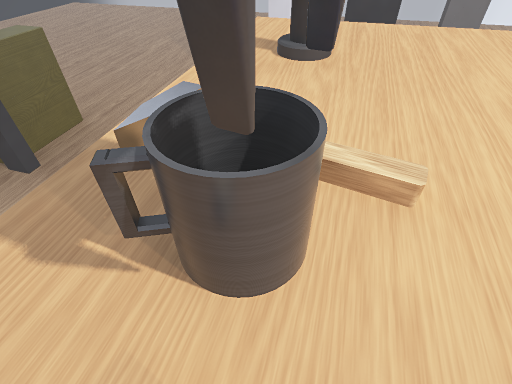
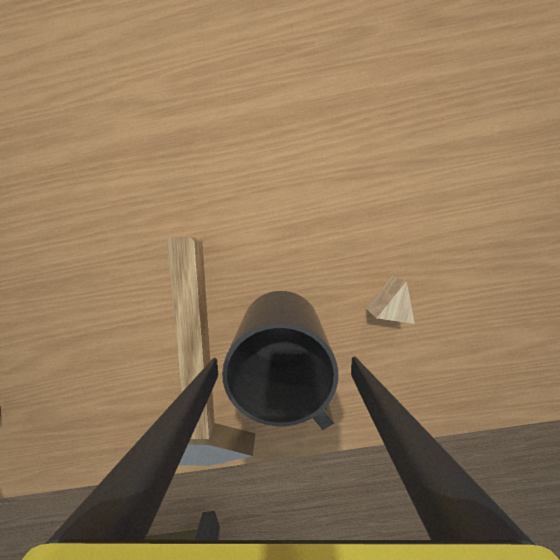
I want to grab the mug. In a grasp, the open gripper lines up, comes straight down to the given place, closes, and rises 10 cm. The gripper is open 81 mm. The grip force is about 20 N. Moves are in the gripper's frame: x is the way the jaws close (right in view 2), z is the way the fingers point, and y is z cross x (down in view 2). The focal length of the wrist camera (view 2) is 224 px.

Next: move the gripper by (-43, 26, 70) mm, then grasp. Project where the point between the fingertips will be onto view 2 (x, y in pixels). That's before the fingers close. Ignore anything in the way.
(238, 348)

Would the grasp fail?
No.

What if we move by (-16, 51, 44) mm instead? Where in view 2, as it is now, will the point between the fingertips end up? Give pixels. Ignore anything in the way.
(265, 389)

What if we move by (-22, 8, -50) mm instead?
(231, 458)
